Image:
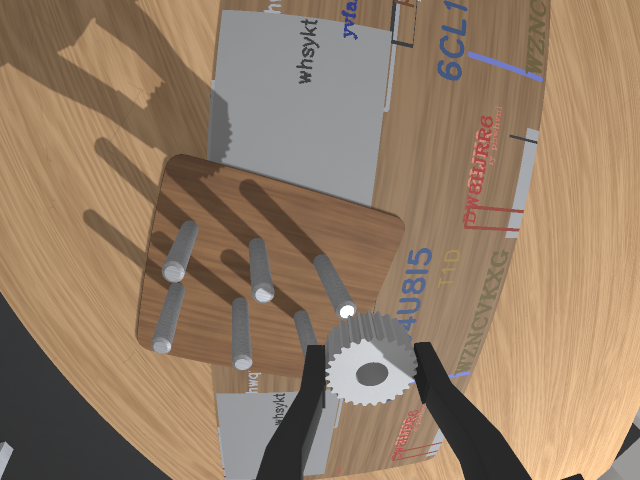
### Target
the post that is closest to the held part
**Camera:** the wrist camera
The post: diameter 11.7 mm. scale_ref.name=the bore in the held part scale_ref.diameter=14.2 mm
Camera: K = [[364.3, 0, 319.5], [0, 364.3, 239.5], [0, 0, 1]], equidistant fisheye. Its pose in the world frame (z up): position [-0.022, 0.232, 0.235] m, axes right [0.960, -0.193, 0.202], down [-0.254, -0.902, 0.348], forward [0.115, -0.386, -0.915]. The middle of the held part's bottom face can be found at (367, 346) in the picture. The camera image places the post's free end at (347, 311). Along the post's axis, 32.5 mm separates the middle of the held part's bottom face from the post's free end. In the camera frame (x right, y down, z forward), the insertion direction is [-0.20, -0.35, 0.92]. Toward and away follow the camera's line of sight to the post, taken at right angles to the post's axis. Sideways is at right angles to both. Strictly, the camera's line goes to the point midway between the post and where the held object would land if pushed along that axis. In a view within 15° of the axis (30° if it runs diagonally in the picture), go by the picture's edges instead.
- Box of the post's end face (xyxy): [339, 305, 354, 318]
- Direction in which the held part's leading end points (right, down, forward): [0.00, -0.36, 0.93]
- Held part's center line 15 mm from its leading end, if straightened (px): (377, 366)
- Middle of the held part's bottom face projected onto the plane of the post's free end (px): (348, 311)
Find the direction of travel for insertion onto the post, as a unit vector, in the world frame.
[0.00, 0.00, -1.00]
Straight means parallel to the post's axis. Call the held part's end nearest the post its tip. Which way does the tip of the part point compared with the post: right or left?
Right
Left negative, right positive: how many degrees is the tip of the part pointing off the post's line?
11°
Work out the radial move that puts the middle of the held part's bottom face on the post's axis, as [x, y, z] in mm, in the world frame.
[-0.9, 0.0, 0.0]
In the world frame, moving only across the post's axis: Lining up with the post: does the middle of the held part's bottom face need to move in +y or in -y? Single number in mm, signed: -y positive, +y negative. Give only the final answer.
0
